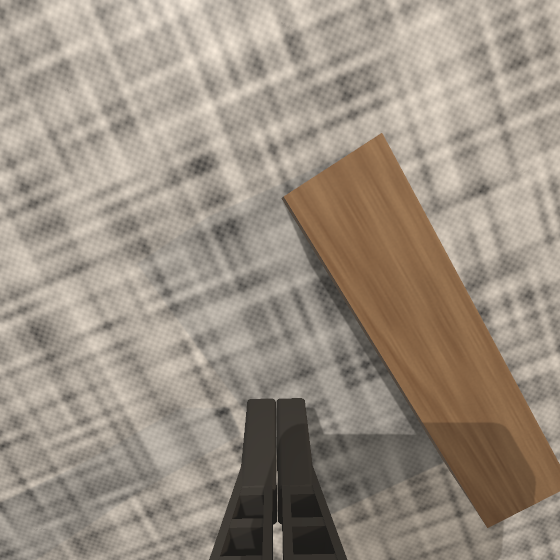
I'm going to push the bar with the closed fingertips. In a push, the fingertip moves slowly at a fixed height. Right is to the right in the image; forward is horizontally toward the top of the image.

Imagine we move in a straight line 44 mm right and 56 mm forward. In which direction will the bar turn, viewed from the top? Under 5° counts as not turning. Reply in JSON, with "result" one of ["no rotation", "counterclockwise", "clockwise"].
{"result": "clockwise"}

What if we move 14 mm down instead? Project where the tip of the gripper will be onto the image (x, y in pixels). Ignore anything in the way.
[276, 394]
